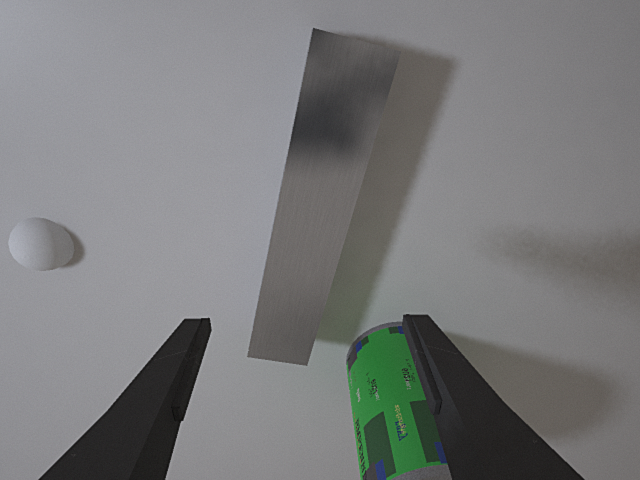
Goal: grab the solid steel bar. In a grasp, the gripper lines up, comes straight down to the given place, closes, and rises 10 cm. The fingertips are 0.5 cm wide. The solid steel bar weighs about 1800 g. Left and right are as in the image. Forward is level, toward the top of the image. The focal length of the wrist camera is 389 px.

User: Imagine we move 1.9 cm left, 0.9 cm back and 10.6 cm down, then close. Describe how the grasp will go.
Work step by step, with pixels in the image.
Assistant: Open fingertips: (220, 212) and (325, 211)
Their height above the table: 1.6 cm
Way in: a finger hits the solid steel bar at (327, 219).
Answer: A finger hits the solid steel bar on the way in.
